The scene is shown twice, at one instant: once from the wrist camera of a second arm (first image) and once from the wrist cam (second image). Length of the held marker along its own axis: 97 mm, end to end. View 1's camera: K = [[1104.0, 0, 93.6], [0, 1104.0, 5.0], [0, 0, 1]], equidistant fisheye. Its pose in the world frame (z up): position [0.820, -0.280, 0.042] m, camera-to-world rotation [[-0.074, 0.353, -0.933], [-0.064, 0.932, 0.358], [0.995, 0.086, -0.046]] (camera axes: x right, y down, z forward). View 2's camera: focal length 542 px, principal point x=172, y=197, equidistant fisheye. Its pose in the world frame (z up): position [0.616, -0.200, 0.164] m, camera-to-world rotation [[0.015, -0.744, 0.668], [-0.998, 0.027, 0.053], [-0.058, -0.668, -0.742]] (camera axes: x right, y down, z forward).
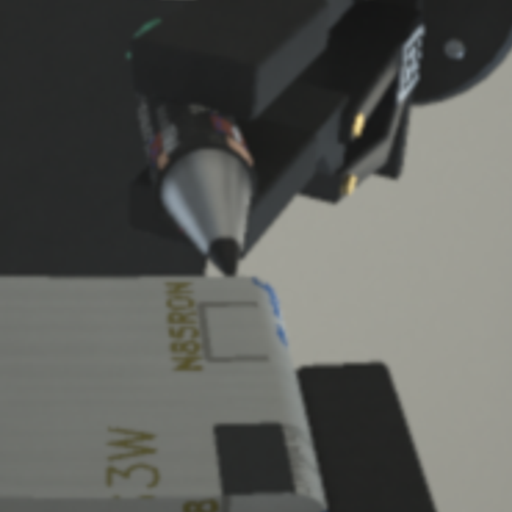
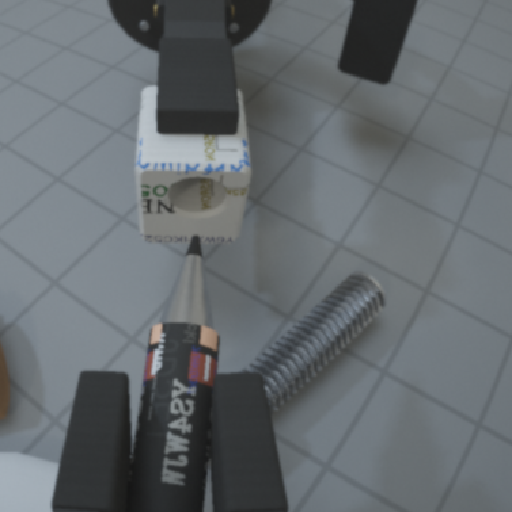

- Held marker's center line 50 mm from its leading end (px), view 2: x=173, y=434
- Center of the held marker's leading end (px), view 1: x=230, y=275
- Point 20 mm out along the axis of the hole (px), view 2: x=198, y=257
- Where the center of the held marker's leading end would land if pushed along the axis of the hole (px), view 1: x=250, y=379
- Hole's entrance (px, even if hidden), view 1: x=144, y=375
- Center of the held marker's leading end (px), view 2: x=196, y=236
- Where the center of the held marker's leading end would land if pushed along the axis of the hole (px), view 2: x=195, y=171
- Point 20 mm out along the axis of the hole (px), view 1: x=138, y=275
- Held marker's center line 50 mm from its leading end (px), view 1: x=190, y=135
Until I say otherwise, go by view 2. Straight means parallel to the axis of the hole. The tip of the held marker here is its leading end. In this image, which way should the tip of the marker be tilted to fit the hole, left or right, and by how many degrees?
Left, 6.1 degrees
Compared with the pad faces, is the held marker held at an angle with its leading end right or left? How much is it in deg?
Right, 6.0°
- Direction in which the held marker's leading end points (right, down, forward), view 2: [0.12, -0.80, 0.59]
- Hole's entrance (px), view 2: x=197, y=198
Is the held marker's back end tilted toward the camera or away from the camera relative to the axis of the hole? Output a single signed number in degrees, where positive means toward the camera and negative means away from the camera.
-1.2
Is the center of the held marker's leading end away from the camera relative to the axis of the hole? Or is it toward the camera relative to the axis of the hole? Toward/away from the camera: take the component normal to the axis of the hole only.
Toward
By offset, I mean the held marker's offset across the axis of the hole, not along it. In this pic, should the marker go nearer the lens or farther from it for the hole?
Farther
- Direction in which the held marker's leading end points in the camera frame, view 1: [0.03, 0.26, -0.97]
